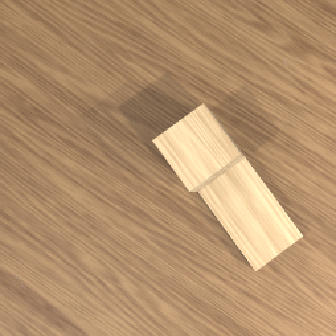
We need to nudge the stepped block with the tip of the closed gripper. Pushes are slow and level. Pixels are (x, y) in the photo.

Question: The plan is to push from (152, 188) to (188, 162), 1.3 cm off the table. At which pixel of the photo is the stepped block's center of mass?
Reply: (215, 168)

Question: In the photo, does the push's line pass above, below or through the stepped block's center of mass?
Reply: Above it

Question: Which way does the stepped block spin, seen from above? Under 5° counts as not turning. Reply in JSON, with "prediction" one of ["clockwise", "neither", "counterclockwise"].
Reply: {"prediction": "clockwise"}
